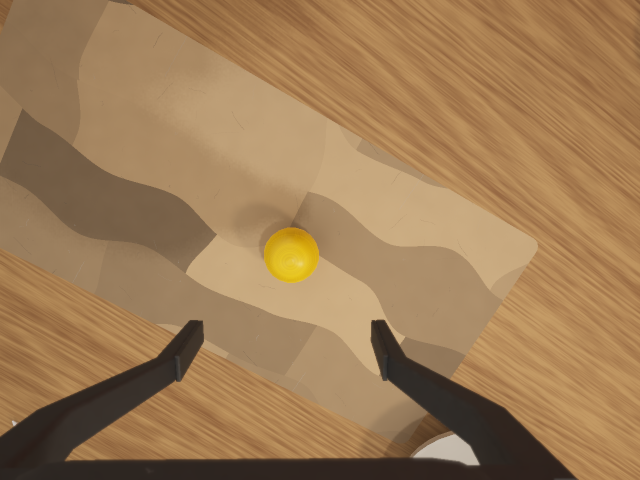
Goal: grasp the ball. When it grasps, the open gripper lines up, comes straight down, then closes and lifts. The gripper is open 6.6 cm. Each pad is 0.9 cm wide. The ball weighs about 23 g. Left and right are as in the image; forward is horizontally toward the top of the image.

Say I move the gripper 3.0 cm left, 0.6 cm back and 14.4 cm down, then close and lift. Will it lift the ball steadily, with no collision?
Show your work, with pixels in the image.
Open fingertips: (214, 256) and (303, 256)
Their height above the table: 2.7 cm
Way in: a finger hits the ball at (303, 263).
Answer: No.
